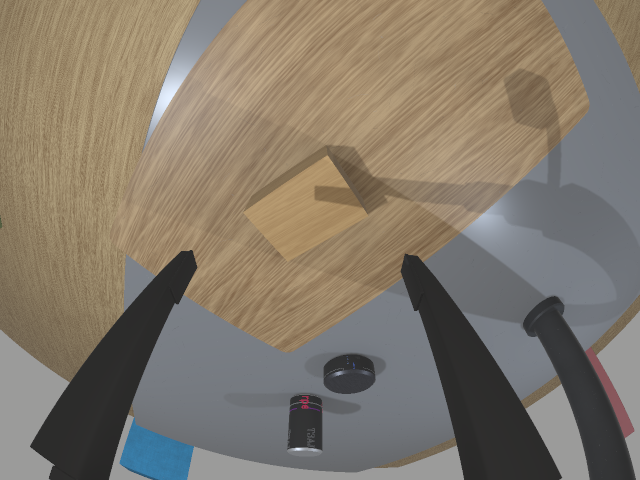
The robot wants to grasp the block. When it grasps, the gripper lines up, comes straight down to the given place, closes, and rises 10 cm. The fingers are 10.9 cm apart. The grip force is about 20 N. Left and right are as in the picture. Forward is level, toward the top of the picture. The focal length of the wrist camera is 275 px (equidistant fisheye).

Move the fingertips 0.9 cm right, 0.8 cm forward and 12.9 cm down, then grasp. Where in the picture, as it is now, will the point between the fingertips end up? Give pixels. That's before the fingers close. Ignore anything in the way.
(316, 165)

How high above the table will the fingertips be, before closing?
0.6 cm

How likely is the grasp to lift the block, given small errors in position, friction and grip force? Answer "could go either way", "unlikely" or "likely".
unlikely

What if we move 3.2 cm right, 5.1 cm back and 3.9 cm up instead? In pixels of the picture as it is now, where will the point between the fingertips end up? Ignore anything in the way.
(358, 380)

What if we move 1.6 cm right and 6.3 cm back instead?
(325, 338)

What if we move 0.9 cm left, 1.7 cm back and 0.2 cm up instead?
(281, 290)

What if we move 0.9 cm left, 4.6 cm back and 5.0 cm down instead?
(291, 269)
